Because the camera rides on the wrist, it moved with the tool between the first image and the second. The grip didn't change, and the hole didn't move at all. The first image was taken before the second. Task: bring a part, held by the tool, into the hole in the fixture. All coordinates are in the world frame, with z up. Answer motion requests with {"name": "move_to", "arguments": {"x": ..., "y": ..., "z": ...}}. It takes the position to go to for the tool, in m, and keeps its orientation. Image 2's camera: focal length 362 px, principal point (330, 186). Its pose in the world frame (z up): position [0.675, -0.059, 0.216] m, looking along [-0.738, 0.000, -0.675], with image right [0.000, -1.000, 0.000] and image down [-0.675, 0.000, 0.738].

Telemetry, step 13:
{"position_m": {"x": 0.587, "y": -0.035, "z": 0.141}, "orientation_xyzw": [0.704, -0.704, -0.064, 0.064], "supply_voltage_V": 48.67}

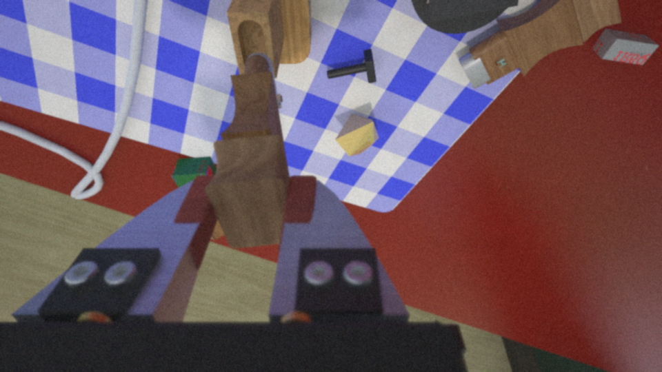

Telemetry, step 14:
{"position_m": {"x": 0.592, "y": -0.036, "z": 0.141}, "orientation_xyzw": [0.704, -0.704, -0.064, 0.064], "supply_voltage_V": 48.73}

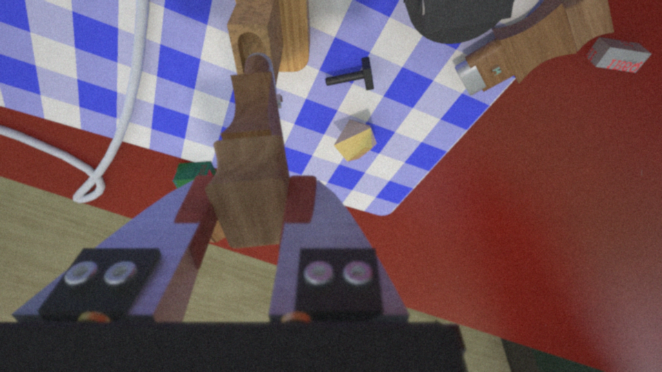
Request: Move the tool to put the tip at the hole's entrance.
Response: {"name": "move_to", "arguments": {"x": 0.595, "y": -0.031, "z": 0.131}}

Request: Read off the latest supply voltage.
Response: 48.73 V
